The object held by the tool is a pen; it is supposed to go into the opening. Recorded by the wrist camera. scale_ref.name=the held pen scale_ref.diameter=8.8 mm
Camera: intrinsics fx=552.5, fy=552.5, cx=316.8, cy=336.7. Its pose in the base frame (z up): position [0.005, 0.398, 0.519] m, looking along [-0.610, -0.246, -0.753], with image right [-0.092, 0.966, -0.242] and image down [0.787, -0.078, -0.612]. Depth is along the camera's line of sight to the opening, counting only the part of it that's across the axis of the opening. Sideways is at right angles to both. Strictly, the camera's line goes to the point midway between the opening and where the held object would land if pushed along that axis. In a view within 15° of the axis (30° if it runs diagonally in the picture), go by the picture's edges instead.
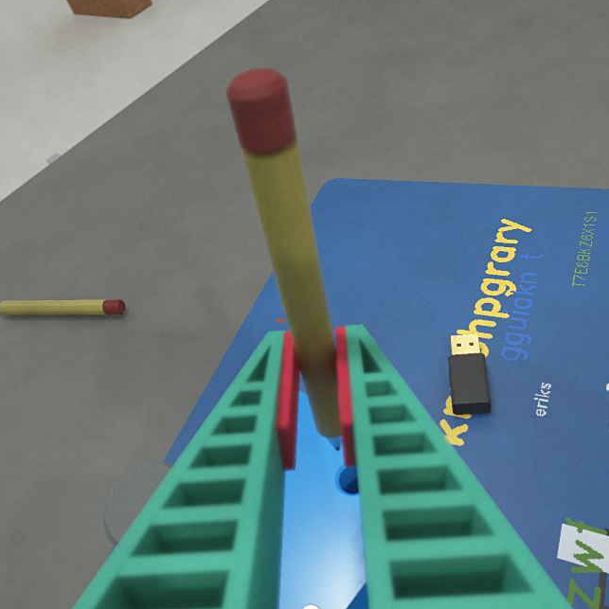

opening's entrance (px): [353, 477]
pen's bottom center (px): [338, 449]
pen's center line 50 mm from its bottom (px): [310, 325]
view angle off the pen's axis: 31°
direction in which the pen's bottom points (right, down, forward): [0.14, 0.67, 0.73]
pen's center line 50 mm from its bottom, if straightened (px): [286, 338]
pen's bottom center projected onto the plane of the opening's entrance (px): [355, 487]

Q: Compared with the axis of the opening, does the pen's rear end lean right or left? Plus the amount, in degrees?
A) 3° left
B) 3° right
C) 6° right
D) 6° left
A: C

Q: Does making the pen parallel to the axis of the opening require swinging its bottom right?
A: yes

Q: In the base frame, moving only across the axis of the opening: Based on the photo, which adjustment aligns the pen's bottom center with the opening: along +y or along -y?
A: -y

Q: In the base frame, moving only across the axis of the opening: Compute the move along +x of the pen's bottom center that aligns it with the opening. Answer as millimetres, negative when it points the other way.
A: -3

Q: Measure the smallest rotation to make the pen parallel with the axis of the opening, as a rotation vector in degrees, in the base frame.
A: [5, 4, 0]

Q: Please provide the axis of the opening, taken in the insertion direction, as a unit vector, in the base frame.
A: [0.00, 0.00, -1.00]

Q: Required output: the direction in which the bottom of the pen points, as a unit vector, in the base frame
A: [0.07, -0.09, -0.99]

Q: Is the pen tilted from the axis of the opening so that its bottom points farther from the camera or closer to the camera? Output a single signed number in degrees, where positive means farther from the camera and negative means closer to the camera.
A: -1

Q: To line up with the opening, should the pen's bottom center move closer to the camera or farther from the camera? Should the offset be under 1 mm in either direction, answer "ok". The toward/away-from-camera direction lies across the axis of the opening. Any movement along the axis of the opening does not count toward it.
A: farther

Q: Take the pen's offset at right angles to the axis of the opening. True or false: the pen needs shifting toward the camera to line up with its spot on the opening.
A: False
